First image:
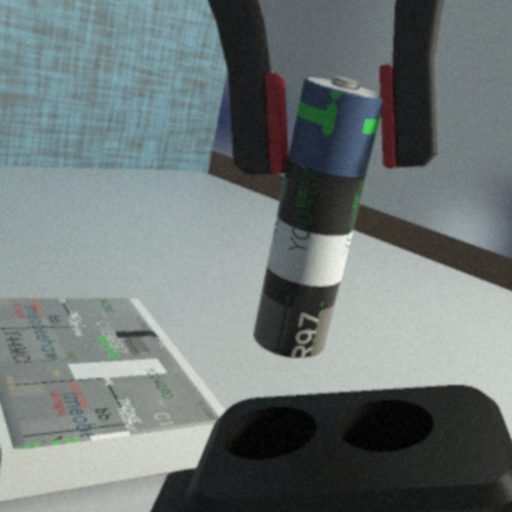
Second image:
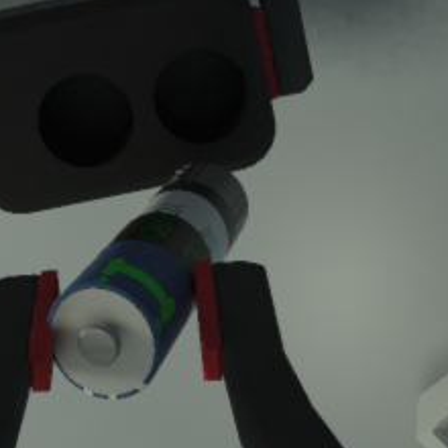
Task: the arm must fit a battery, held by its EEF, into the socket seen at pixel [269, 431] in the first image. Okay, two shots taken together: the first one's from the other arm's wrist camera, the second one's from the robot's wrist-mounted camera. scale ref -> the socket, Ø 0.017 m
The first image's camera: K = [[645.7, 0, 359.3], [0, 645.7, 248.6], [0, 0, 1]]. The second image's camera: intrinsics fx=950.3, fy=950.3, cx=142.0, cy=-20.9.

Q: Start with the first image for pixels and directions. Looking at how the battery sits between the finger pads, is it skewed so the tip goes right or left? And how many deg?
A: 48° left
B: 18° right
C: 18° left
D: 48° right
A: C
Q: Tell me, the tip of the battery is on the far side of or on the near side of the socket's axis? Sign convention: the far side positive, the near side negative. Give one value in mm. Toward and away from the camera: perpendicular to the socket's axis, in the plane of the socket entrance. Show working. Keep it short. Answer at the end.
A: The first image: tip at (289, 340), socket at (269, 431)
The second image: tip at (206, 203), socket at (201, 96)
Let g be the gap along the axis, d the offset away from the first image's camera, and s the offset to the right in the first image
s ≈ 5.6 mm
In the first image it looks 16.4 mm out along the axis: 0.86 g + 0.52 d - 0.01 s = 16.4
In the second image it looks 17.2 mm out along the axis: 0.22 g + 0.97 d + 0.13 s = 17.2
Solving: g = 10.3 mm, d = 14.7 mm
So: 14.7
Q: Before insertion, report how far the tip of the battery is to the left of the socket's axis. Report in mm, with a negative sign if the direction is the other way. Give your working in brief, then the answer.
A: Tip at (289, 340), socket at (269, 431)
Gap along the axis ≈ 10.4 mm
Pushed straight in, it lands at (294, 388)
Its miss has a component of 30.0 px right
Scale that way ≈ 5.32 px/mm
Offset = 30.0 / 5.32 = 5.6 mm
So: -5.6
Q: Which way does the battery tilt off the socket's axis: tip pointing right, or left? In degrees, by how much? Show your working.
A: Tip at (289, 340)
50 mm back along its center line: (344, 86)
If it were straight, that would be at (258, 78)
The difference has a component of 82.0 px right
At about 5.76 px/mm, that's 82.0 / 5.76 = 14.2 mm
Its tail end leans asin(14.2 / 50) = 16° that way, so its tip points left
So: left, 16°
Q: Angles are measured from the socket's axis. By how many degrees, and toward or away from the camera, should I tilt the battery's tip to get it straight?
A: 6 degrees, toward the camera.
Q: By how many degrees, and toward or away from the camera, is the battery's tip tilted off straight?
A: 6 degrees, away from the camera.
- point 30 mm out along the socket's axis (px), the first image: (248, 272)
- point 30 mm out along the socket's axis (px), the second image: (213, 141)
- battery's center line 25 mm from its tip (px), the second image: (163, 260)
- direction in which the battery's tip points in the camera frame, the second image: [0.31, -0.10, 0.95]
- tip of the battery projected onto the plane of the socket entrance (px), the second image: (203, 184)
